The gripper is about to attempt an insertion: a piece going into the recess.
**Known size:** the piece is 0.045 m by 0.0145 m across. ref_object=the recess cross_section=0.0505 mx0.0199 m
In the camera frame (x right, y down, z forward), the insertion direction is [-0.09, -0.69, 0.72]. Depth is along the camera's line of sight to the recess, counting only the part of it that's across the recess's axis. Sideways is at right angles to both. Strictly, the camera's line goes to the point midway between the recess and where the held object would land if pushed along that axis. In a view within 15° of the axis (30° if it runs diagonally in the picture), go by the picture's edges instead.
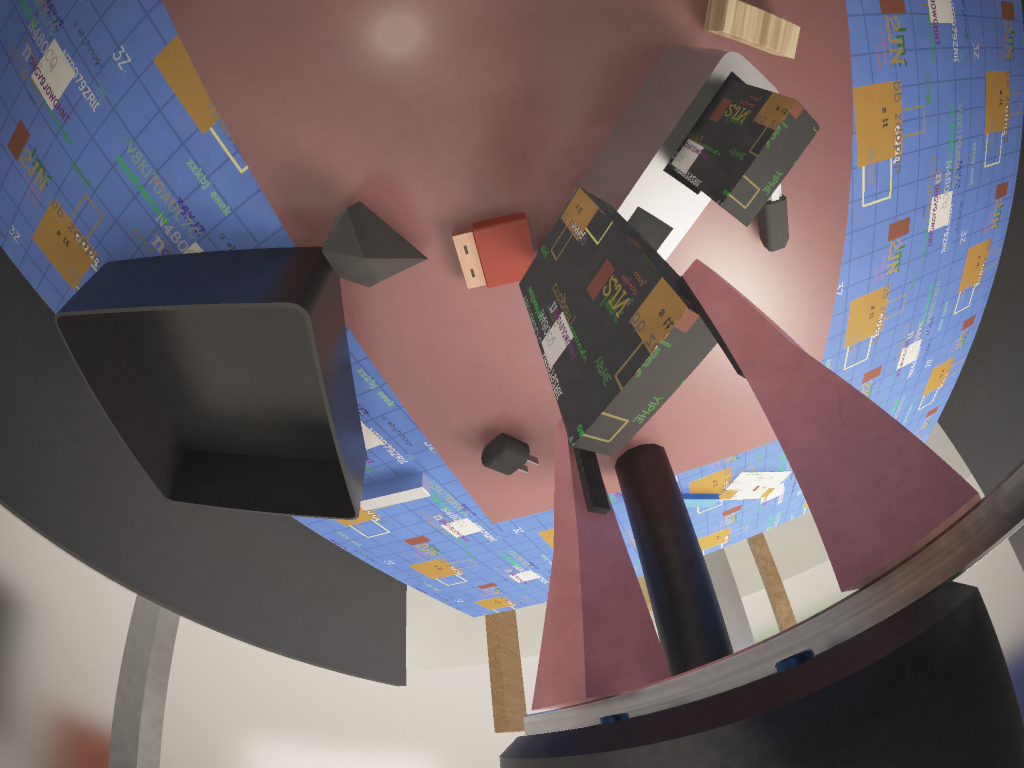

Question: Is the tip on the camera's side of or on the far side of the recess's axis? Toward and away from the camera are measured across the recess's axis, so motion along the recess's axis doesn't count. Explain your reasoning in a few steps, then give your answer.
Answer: Tip at (563, 244), recess at (622, 264)
Gap along the axis ≈ 7.9 mm
Pushed straight in, it lands at (559, 235)
Its miss has a component of 54.7 px towards the camera
Scale that way ≈ 2.1 px/mm
Offset = 54.7 / 2.1 = 26.0 mm
So: camera's side
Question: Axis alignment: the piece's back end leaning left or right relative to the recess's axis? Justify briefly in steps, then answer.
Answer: Tip at (563, 244)
50 mm back along its center line: (604, 314)
If it were straight, that would be at (595, 319)
The difference has a component of 10.8 px right
At about 3.41 px/mm, that's 10.8 / 3.41 = 3.2 mm
Its back end leans asin(3.2 / 50) = 4° that way, so its tip points left
So: right
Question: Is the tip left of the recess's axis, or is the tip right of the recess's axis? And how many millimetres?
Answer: left, 17.4 mm
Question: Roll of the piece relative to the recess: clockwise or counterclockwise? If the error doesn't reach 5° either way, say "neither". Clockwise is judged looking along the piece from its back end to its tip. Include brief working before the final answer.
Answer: Across its tip, its midline runs from (534, 290) to (594, 195)
Matched to the recess, that would run from (535, 290) to (593, 194)
So it's rolled about 1° clockwise
So: neither
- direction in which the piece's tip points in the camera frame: [-0.15, -0.66, 0.74]
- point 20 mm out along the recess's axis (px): (637, 288)
